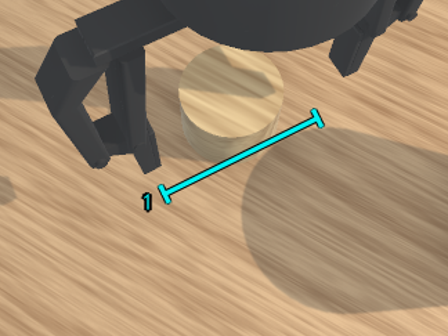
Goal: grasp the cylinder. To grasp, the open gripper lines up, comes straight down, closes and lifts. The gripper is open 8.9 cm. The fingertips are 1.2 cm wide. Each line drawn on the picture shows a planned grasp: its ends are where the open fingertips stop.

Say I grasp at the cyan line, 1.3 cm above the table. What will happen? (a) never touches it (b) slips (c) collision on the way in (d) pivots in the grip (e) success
b
